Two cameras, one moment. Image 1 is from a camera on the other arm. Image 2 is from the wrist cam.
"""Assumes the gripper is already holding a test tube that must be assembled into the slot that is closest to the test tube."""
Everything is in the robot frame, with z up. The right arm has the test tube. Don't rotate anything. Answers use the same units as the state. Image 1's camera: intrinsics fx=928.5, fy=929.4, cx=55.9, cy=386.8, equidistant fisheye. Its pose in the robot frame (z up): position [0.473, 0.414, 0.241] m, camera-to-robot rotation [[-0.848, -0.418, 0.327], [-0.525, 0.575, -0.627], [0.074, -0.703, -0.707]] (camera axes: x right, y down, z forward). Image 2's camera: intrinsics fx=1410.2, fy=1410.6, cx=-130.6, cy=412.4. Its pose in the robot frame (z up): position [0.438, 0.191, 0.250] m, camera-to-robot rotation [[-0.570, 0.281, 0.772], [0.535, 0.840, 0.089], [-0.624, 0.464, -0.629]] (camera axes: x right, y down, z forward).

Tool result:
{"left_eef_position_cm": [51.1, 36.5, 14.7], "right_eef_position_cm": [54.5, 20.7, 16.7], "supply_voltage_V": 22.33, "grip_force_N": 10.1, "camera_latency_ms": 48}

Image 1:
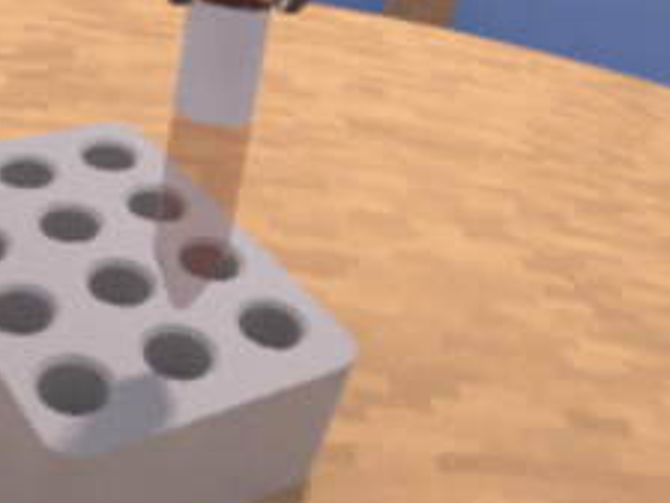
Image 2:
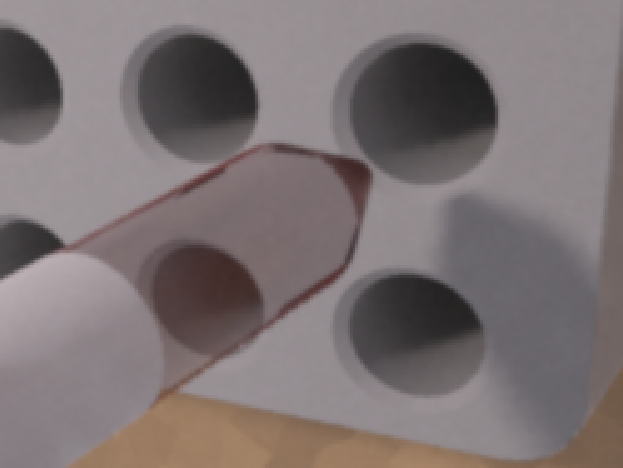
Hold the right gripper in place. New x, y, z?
[54.5, 20.7, 16.7]
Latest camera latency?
48 ms
